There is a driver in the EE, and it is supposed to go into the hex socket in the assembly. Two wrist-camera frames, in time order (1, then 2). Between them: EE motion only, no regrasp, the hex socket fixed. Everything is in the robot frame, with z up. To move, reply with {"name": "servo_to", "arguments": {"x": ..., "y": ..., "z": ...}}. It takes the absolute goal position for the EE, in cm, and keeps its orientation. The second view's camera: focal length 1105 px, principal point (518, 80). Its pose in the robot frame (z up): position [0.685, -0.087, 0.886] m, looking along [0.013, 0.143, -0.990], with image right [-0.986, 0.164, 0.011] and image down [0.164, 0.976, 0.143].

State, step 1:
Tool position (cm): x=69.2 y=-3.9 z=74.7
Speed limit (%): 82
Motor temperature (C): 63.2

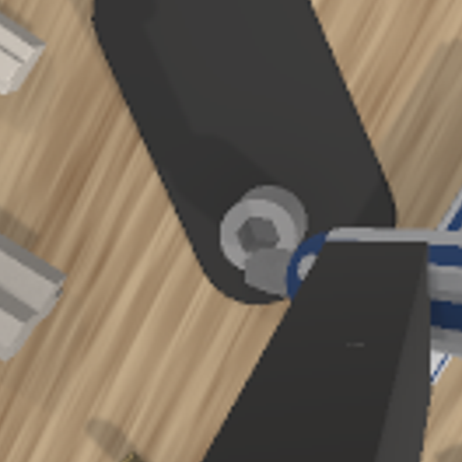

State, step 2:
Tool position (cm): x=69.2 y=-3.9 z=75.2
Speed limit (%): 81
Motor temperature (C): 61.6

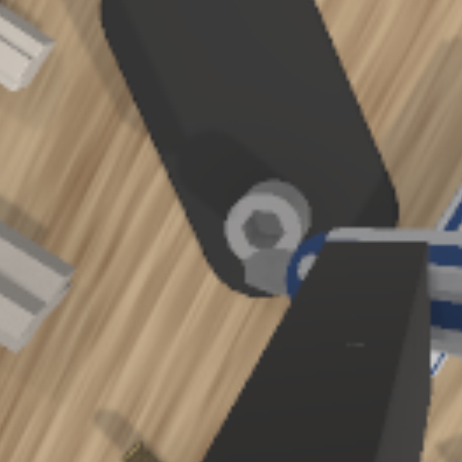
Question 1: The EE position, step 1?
x=69.2 y=-3.9 z=74.7

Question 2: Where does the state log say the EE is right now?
x=69.2 y=-3.9 z=75.2

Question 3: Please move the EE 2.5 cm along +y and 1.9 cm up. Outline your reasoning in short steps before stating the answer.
Now at x=69.2 y=-3.9 z=75.2
Move by x=0.0 y=2.5 z=1.9
x: 69.2 + 0.0 = 69.2
y: -3.9 + 2.5 = -1.4
z: 75.2 + 1.9 = 77.1
Final answer: {"name": "servo_to", "arguments": {"x": 69.2, "y": -1.4, "z": 77.1}}
